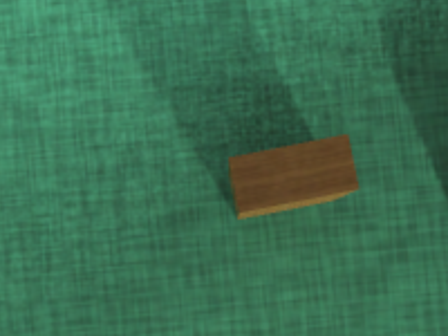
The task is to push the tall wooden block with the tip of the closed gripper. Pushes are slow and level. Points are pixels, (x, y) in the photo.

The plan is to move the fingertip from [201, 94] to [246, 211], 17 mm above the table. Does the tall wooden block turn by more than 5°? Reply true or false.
true
